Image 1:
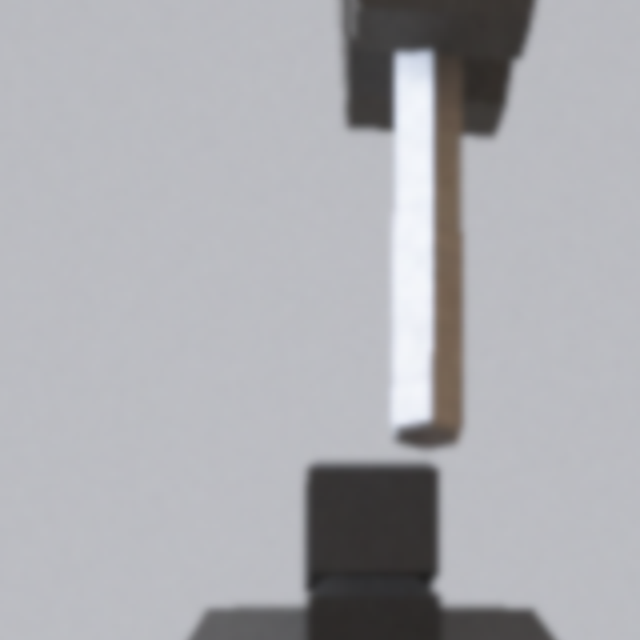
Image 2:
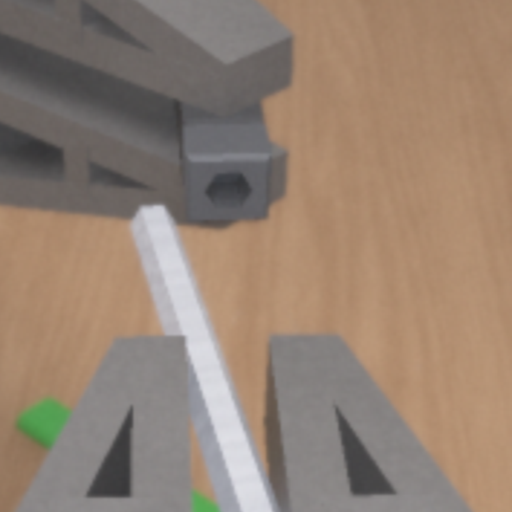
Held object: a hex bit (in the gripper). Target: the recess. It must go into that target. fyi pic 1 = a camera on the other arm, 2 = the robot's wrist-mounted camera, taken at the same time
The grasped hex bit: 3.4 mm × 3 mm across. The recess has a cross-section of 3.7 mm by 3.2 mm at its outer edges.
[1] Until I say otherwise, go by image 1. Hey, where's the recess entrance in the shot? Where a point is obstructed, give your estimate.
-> (369, 475)
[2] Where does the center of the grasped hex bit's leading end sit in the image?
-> (427, 438)
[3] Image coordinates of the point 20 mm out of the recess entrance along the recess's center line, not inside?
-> (365, 75)
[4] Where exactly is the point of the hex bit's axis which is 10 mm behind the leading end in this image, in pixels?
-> (428, 235)
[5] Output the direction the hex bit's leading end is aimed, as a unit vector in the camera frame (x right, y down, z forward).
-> [-0.03, 0.95, -0.32]
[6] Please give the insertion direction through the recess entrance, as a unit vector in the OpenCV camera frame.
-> [0.00, 0.99, -0.16]
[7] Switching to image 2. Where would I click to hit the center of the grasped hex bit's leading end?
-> (151, 220)
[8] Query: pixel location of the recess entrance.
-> (228, 190)
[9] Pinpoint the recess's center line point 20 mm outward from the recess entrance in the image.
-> (252, 350)
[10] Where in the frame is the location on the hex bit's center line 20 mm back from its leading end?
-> (208, 387)
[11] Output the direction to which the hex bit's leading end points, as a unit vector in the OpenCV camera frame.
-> [-0.17, -0.60, 0.78]
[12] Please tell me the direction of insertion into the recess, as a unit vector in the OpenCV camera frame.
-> [-0.02, -0.58, 0.81]
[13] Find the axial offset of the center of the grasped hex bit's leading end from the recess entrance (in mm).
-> 0.4
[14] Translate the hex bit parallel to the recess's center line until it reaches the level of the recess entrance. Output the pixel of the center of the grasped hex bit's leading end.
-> (151, 218)
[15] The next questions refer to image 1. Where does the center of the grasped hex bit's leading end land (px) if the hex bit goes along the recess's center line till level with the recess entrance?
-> (427, 446)
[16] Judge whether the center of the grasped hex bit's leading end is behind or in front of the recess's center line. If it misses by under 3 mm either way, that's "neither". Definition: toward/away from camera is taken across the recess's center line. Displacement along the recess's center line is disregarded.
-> In front
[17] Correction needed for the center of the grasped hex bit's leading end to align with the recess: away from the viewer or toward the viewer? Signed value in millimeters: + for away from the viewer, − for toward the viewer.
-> 5.8
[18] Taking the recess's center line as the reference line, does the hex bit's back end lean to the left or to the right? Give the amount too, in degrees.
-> 1° right
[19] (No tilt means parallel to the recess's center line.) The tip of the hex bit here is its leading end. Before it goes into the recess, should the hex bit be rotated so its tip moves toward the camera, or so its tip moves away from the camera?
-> It should be rotated so its tip moves away from the camera.
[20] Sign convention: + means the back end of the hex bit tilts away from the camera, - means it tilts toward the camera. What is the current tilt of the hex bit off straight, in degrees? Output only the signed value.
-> +9
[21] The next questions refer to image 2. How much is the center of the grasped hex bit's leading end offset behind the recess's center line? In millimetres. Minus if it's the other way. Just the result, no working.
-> 1.8
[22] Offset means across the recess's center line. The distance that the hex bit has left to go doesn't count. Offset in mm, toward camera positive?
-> -1.8 mm
